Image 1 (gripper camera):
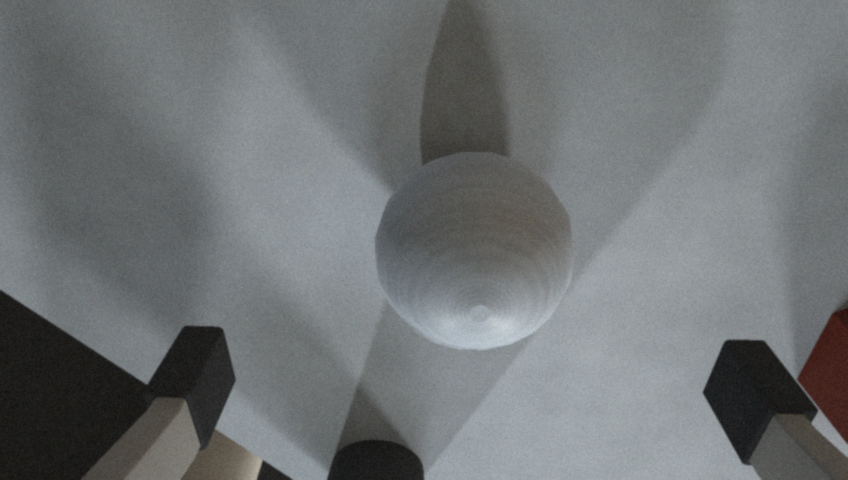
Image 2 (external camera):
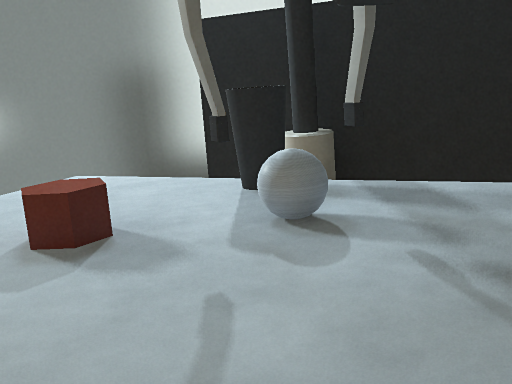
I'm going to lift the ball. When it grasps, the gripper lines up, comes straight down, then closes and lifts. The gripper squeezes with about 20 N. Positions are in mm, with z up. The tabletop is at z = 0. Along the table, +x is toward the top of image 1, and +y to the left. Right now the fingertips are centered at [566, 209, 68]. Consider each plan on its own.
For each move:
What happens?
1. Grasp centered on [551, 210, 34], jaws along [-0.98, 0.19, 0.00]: It's held firmly, and lifts cleanly.
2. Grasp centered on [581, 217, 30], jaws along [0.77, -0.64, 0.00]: It's held firmly, and lifts cleanly.
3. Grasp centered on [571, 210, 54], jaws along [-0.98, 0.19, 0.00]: It slips out as the fingers close.
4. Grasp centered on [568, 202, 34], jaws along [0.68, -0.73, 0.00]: It's held firmly, and lifts cleanly.
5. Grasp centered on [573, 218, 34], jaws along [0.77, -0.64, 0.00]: It's held firmly, and lifts cleanly.
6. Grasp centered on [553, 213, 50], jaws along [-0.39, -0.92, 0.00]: It slips out as the fingers close.
